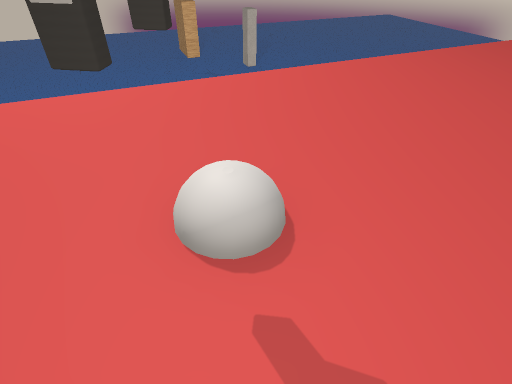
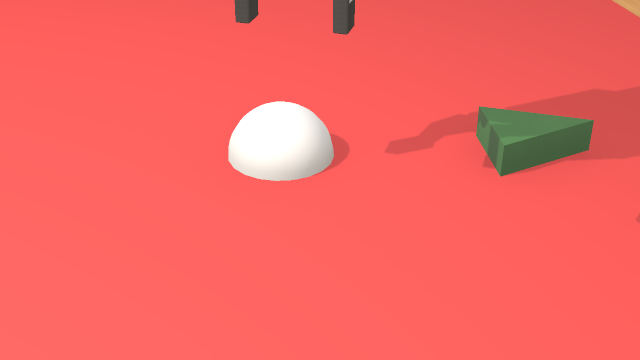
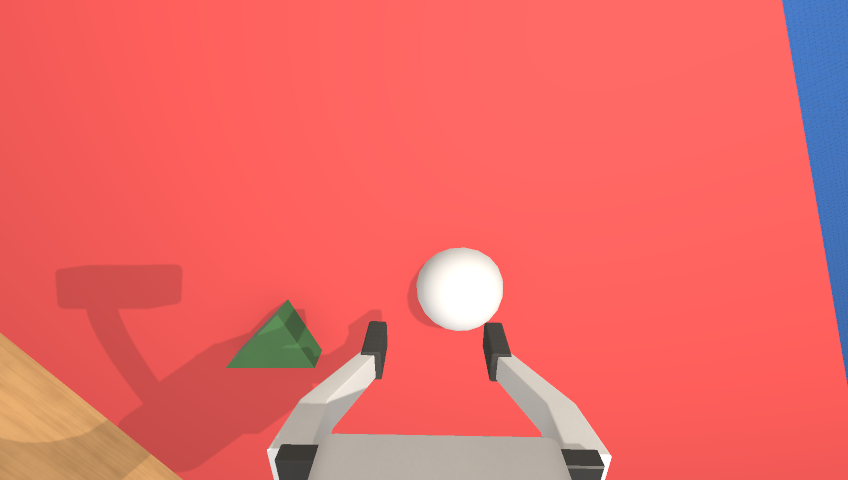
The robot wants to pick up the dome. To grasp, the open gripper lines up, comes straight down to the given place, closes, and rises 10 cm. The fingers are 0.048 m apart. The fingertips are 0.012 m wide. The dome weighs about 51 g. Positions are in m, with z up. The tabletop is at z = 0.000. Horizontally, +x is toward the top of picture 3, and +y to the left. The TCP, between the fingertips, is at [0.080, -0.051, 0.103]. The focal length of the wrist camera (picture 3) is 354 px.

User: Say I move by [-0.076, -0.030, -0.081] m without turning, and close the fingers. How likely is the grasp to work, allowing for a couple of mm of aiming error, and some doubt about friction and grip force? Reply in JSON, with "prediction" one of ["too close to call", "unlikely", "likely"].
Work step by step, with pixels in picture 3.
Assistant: Open fingertips: [440, 348] and [500, 349]
Their height above the table: 0.022 m
Way in: clear.
Between the pads: nothing. They close 0.011 m to the side of it.
Answer: {"prediction": "unlikely"}

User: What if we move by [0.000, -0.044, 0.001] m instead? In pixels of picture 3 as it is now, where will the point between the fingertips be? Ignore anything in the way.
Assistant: [523, 336]

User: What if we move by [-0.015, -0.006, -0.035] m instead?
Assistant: [444, 318]

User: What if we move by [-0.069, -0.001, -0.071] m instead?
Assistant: [434, 349]

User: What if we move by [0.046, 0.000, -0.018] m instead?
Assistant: [435, 236]
